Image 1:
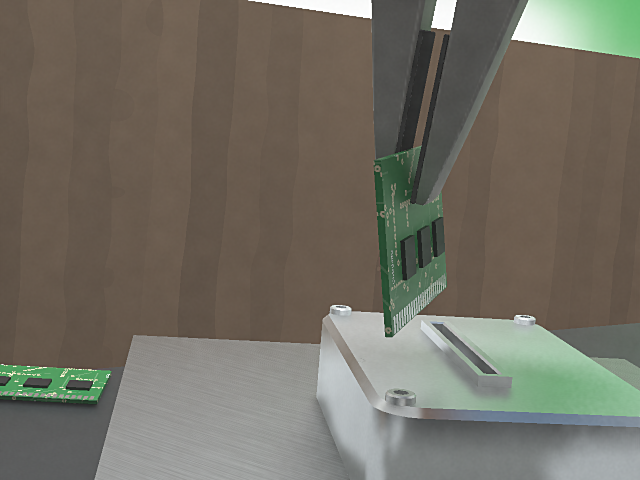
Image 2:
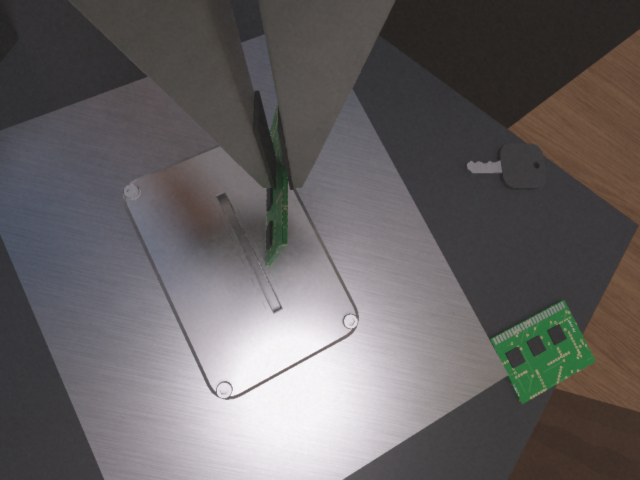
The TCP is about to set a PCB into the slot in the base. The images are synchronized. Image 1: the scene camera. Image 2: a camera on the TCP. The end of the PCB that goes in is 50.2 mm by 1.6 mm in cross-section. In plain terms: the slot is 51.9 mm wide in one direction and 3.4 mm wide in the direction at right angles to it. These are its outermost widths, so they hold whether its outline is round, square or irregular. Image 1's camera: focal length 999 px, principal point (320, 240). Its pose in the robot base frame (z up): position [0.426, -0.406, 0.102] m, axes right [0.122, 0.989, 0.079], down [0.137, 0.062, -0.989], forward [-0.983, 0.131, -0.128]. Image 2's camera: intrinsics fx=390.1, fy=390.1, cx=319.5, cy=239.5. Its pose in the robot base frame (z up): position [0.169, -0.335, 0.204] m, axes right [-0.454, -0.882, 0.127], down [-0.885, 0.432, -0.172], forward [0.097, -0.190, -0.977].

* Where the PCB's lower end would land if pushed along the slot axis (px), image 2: (268, 208)
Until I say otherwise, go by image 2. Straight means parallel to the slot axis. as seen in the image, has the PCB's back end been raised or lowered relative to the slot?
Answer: it's been raised.
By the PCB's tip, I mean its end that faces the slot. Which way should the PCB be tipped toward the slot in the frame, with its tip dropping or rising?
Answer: rising
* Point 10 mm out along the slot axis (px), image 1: (465, 305)
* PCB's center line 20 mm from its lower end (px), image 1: (413, 224)
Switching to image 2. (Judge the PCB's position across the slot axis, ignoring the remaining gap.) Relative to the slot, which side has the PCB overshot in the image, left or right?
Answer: Right
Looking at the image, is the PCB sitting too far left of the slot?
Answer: No
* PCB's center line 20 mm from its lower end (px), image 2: (276, 181)
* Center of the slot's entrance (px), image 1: (461, 345)
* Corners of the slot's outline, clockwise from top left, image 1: (430, 321), (442, 322), (500, 373), (485, 373)
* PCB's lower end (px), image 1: (419, 310)
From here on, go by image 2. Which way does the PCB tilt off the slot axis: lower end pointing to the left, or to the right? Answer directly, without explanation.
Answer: Left
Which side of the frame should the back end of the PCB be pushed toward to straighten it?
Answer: Left
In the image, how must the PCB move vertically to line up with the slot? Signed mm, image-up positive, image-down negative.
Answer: -17.7 mm
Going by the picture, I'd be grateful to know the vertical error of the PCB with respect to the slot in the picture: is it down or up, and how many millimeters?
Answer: Up, 17.7 mm
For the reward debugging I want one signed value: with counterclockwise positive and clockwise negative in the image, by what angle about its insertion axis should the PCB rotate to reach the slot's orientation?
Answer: 27°
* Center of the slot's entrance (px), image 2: (248, 251)
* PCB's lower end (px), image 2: (268, 201)
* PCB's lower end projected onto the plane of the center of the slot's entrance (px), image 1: (415, 355)
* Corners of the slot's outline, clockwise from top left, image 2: (216, 195), (224, 192), (281, 308), (274, 312)
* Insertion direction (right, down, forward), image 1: [-0.08, 0.99, 0.13]
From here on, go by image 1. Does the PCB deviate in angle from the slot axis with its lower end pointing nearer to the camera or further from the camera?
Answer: Further
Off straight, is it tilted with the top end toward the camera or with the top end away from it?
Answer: Top toward
